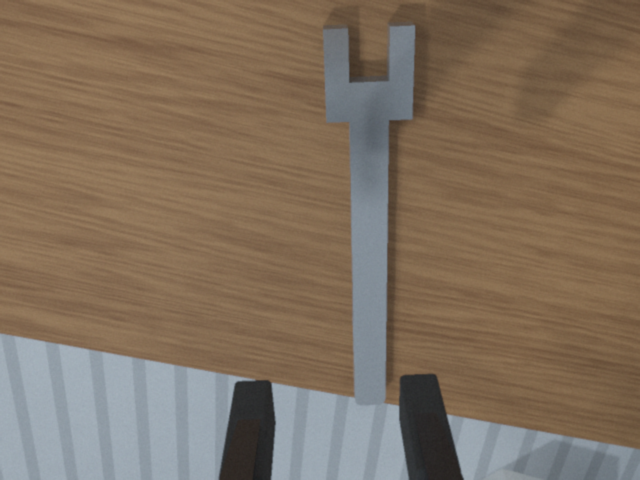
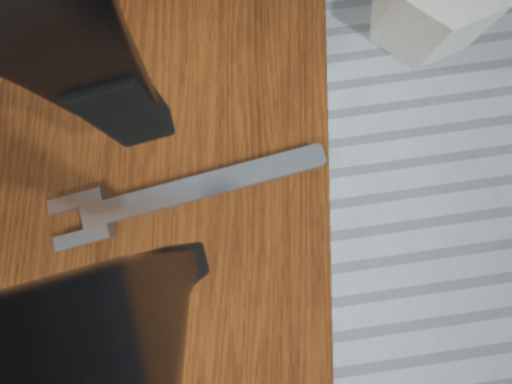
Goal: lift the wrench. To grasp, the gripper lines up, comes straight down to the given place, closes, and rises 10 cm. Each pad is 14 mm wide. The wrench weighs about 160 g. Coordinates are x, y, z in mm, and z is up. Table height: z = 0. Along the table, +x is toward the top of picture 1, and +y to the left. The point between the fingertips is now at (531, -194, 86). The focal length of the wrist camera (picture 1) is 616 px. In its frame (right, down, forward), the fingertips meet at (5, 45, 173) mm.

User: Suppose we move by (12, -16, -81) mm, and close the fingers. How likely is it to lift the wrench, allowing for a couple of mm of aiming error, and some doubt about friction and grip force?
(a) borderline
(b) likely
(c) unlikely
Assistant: b

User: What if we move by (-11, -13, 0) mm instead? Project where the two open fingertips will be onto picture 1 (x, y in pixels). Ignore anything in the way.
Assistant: (319, 432) and (440, 427)

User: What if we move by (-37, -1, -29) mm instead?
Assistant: (284, 425) and (384, 421)

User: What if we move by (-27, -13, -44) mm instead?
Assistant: (318, 372) and (415, 368)
